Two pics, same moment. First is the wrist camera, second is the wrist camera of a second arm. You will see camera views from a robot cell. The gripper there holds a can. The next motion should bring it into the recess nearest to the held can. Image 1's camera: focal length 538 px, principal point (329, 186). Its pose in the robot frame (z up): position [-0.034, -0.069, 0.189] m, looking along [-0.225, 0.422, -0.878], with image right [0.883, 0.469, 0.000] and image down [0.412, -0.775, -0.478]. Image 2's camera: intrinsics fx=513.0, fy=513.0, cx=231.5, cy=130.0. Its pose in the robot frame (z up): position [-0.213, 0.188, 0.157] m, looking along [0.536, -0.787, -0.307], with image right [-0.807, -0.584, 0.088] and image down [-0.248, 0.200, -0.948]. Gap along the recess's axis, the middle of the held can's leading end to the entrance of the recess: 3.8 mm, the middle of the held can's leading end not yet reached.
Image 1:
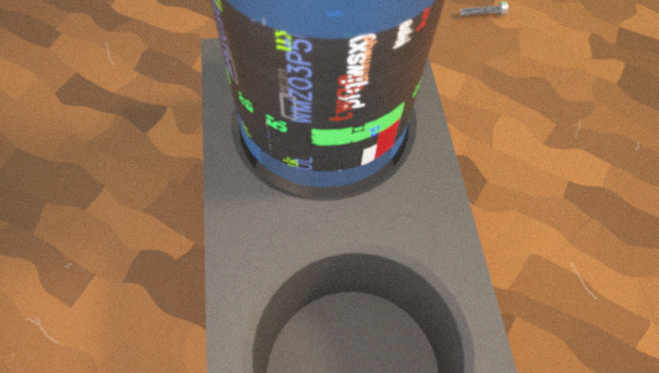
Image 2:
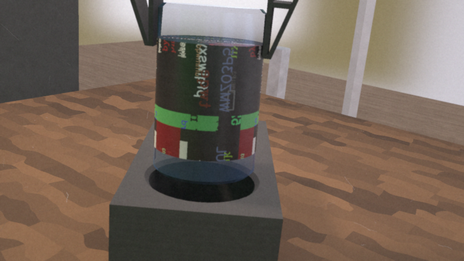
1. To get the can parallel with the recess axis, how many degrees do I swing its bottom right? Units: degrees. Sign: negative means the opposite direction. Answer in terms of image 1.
1

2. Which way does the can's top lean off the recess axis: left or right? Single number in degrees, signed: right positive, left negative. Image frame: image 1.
1

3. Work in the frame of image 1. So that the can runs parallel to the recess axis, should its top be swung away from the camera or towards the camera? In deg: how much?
away, 3°

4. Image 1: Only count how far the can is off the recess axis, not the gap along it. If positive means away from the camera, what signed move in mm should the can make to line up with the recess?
+1 mm

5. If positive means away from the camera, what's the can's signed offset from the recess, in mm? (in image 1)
-1 mm

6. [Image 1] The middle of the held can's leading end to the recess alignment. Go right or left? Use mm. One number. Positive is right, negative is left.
0
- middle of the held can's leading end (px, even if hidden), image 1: (323, 114)
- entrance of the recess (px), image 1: (324, 118)
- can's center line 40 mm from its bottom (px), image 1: (326, 13)
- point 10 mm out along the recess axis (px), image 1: (323, 97)
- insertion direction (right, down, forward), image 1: [0.00, 0.48, 0.88]
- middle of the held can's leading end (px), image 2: (203, 168)
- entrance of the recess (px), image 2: (202, 176)
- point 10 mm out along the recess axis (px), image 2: (203, 157)
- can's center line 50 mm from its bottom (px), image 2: (210, 61)
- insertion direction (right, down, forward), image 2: [-0.09, 0.95, 0.31]
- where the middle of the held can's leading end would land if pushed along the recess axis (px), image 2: (203, 175)
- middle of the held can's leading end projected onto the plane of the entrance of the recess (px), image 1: (323, 122)
